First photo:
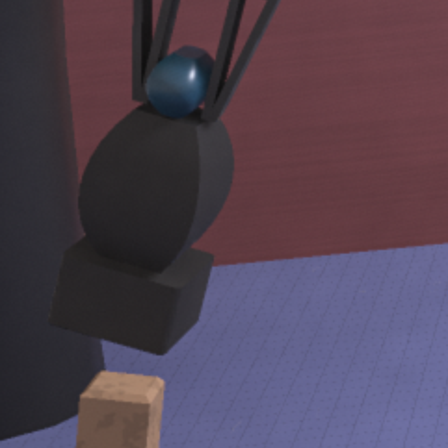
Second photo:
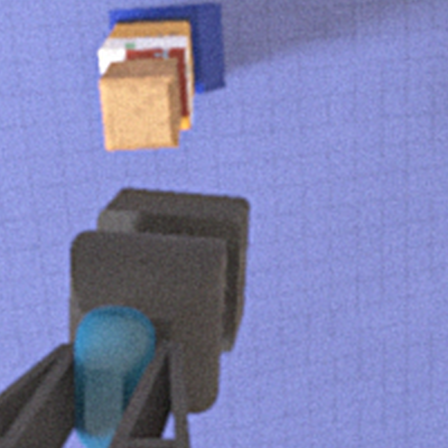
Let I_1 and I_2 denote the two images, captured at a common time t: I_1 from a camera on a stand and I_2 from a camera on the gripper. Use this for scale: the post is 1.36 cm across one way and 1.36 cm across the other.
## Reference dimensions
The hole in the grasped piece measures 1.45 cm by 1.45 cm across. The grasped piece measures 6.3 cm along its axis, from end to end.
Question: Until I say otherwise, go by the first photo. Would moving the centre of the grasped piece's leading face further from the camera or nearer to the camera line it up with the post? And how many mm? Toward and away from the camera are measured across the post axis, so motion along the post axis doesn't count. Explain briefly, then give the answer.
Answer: The first photo: leading end at (124, 321), post at (123, 382)
The second photo: leading end at (182, 254), post at (139, 115)
Let g be the gap along the axis, d the offset away from the first photo's camera, and s the offset to the right in the first photo
s ≈ -0.9 mm
In the first photo it looks 13.2 mm out along the axis: 0.94 g + 0.35 d = 13.2
In the second photo it looks 23.3 mm out along the axis: 0.23 g + 0.83 d + 0.5 s = 23.3
Solving: g = 3.8 mm, d = 27.6 mm
=> nearer, 27.6 mm
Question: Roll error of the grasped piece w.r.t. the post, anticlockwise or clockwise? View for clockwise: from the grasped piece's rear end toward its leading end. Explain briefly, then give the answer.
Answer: Across its leading end, its midline runs from (66, 305) to (182, 338)
Matched to the post, that would run from (64, 307) to (184, 336)
So it's rolled about 6° clockwise
=> clockwise
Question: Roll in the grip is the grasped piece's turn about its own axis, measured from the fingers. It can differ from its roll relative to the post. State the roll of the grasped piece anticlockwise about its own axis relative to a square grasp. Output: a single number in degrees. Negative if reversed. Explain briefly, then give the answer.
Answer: Across its leading end, its midline runs from (66, 305) to (182, 338)
Square in the fingers, that would run from (64, 306) to (183, 336)
So it's rolled about 6° clockwise
=> -6
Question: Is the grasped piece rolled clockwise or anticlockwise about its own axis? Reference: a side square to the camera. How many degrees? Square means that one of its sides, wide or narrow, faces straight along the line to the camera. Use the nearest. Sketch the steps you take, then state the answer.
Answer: Across its leading end, its midline runs from (66, 305) to (182, 338)
Square to the camera, that would run from (63, 310) to (185, 333)
So it's rolled about 14° clockwise
=> clockwise, 14°
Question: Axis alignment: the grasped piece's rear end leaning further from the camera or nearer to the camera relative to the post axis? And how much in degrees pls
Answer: nearer, 4°
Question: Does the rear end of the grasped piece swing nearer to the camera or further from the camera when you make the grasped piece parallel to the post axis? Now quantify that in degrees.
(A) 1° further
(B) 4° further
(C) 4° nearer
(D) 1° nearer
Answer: B
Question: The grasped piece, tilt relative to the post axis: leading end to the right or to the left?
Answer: left
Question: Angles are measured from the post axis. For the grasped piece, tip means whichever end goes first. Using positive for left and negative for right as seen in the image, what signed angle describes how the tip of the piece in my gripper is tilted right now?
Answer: 8°
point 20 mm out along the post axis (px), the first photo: (131, 290)
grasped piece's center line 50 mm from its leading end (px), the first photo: (177, 107)
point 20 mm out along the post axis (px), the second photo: (131, 141)
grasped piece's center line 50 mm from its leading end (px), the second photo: (124, 363)
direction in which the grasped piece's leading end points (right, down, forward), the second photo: [0.02, -0.29, 0.96]
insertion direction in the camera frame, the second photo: [-0.12, -0.32, 0.94]
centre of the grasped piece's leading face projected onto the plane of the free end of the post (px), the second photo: (182, 247)
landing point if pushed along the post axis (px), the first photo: (123, 338)
